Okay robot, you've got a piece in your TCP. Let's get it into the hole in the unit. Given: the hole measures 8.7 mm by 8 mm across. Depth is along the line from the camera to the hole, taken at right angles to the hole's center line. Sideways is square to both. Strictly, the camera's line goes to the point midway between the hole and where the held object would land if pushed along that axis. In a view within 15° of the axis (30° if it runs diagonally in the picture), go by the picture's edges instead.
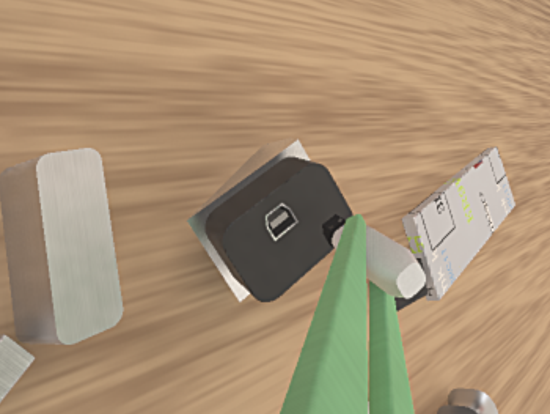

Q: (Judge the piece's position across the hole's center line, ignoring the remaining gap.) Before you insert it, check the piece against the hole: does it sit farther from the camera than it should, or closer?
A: Farther
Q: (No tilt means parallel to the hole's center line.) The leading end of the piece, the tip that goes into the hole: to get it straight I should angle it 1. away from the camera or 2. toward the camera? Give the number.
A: 2
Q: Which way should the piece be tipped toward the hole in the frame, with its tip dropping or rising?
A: dropping
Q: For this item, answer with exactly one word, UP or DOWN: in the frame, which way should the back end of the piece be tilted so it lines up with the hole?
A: UP
